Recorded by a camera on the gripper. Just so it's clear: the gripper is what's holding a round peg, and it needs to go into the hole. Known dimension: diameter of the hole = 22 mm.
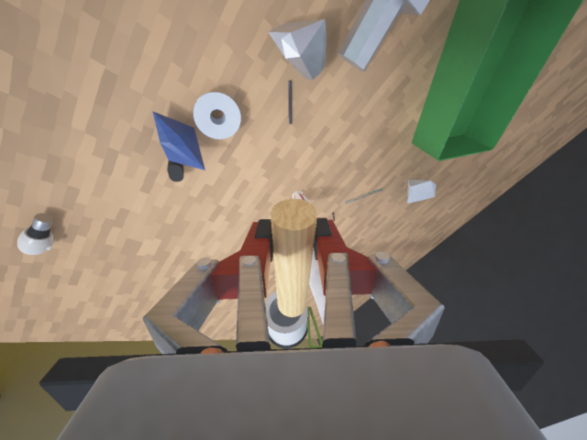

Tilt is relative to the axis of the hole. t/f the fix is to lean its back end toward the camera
true
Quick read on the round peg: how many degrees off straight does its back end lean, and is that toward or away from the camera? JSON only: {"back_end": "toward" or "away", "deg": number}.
{"back_end": "away", "deg": 3}
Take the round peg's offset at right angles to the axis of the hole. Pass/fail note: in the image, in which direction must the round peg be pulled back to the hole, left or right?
Left
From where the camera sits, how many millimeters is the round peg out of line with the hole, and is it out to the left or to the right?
4.7 mm, to the right
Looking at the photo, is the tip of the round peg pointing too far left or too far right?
It's pointing too far left.
